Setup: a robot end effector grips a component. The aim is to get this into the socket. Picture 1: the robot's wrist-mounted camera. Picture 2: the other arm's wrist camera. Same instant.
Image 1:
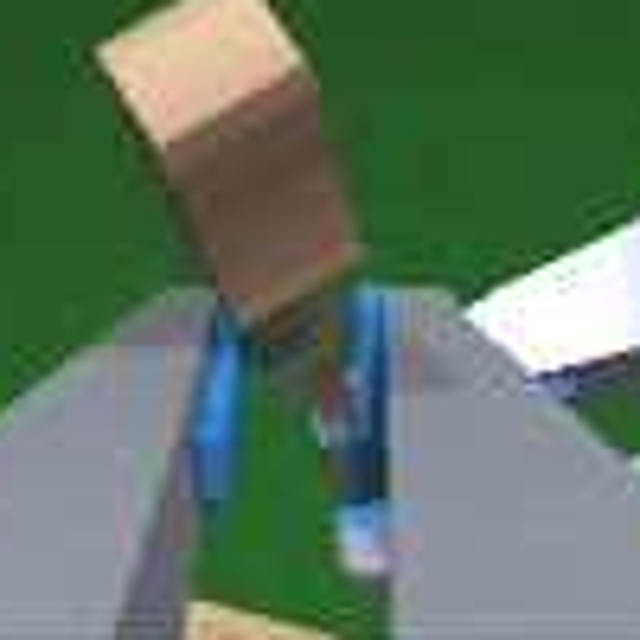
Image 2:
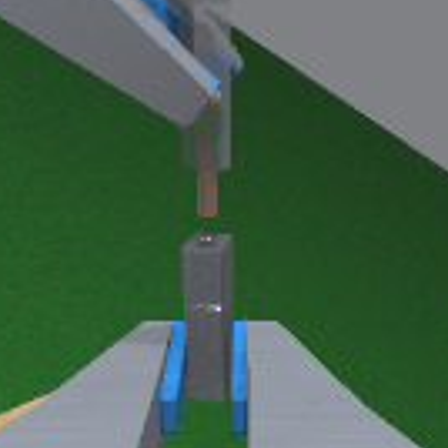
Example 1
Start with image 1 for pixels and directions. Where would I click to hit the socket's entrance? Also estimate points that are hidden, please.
(368, 417)

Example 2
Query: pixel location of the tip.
(337, 410)

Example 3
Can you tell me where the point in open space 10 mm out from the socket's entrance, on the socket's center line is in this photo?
(365, 372)

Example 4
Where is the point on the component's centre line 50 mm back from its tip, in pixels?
(218, 106)

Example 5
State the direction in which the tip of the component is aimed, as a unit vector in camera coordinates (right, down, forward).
[0.15, 0.36, 0.92]

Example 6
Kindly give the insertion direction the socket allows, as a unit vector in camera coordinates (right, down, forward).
[0.05, 0.36, 0.93]

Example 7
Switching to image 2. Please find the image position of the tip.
(206, 215)

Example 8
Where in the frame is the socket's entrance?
(206, 242)

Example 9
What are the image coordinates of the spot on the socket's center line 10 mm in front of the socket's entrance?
(204, 172)

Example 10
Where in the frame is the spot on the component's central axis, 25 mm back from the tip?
(204, 23)

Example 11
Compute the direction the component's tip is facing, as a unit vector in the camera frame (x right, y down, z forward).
[0.00, 0.91, 0.41]

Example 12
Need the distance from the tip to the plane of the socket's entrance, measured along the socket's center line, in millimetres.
3.1 mm

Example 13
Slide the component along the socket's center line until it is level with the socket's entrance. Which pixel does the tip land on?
(207, 236)

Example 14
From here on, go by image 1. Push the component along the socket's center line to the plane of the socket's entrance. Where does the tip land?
(338, 423)

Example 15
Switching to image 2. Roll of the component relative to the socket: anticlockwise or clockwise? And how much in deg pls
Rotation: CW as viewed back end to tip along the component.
Hard to tell from this view: somewhere between 15° anticlockwise and 50° anticlockwise. I'd look again from closer, or from another side.

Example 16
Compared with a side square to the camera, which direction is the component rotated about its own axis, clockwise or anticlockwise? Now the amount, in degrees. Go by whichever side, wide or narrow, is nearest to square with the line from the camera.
Hard to tell from this view: somewhere between 9° anticlockwise and 64° anticlockwise. A closer look or another angle would help.

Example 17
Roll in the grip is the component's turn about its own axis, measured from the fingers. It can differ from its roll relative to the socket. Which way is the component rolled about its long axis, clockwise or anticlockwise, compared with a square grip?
Anticlockwise

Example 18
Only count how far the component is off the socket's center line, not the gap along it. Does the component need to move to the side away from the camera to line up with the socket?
No

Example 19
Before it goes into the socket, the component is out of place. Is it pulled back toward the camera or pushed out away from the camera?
Pushed out

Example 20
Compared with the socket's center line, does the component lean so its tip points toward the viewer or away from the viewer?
Toward
